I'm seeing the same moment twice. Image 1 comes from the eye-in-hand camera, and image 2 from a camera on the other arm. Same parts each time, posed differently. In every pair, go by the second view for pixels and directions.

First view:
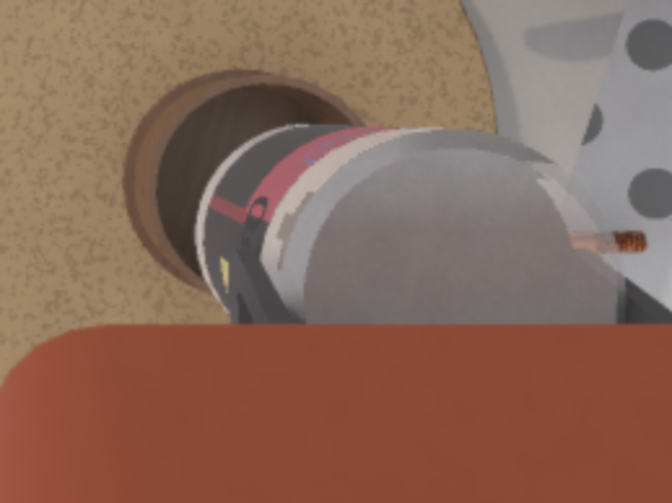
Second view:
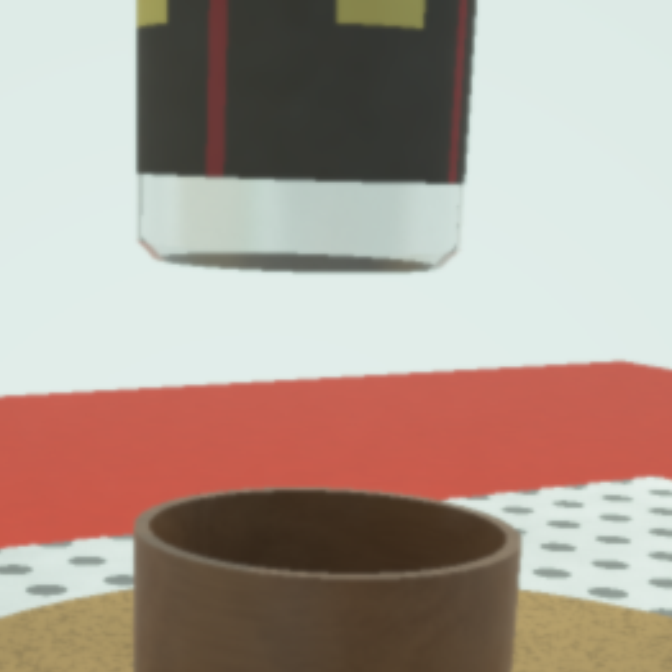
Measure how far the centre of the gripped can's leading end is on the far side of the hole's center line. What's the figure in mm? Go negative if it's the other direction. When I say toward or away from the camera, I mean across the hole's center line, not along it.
+1.2
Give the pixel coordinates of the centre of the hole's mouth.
(327, 527)

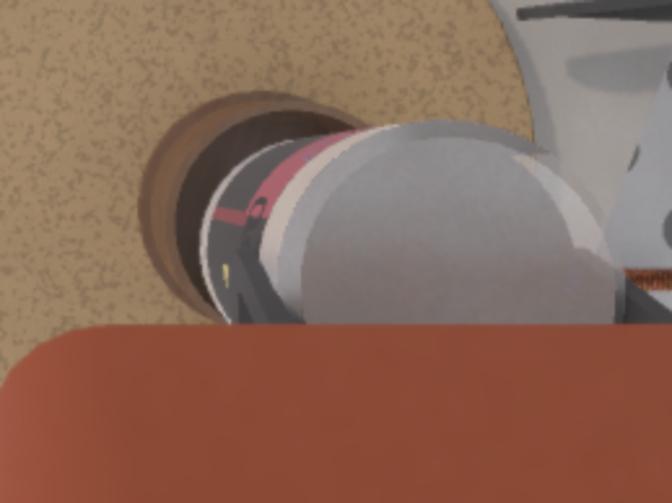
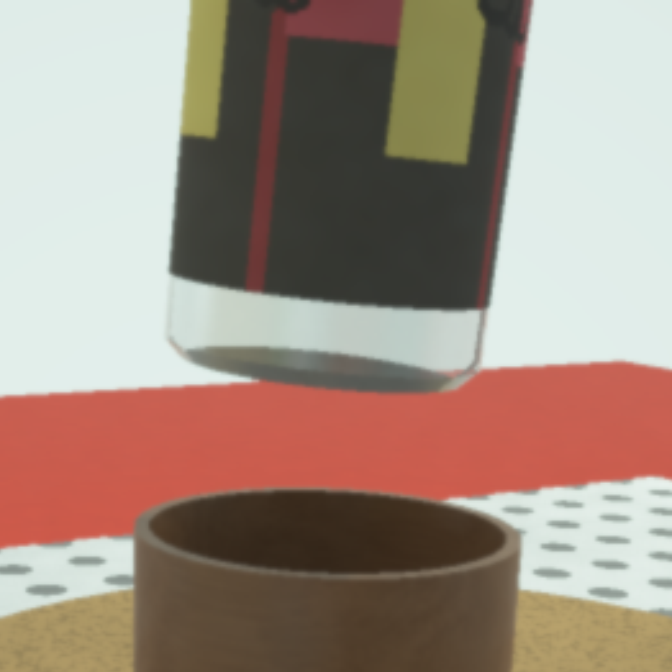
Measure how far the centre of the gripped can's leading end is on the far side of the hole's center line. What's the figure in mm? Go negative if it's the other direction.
+1.6
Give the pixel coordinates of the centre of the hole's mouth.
(327, 527)

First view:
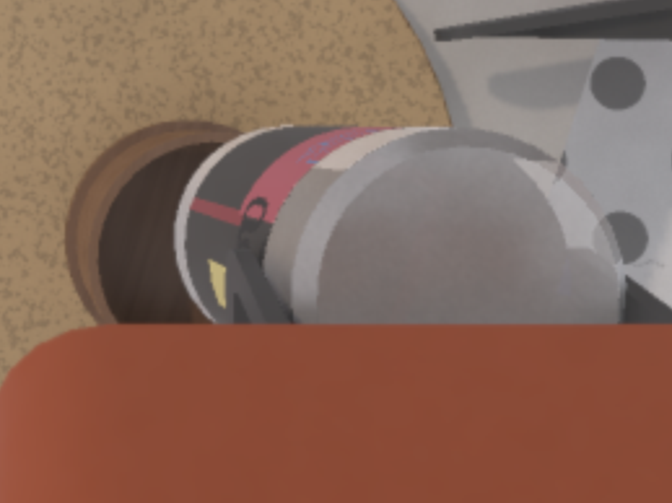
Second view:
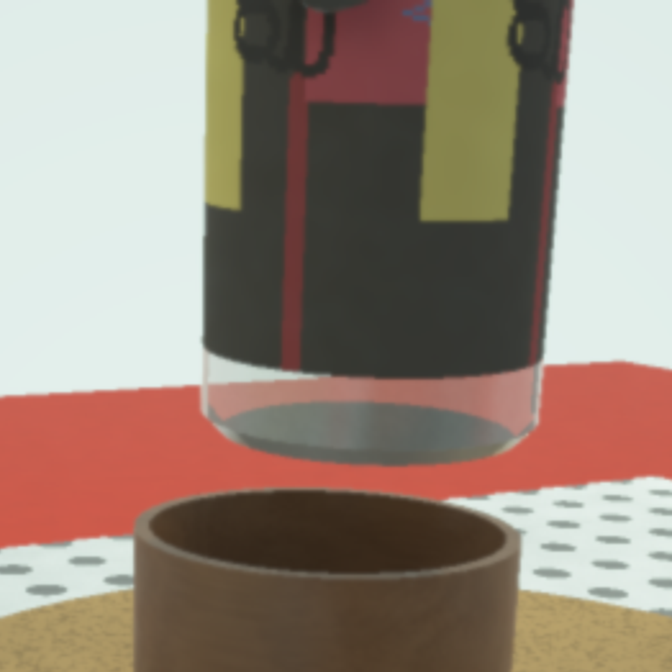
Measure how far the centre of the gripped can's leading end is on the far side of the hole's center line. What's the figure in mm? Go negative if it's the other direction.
-8.6
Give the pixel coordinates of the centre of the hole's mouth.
(327, 527)
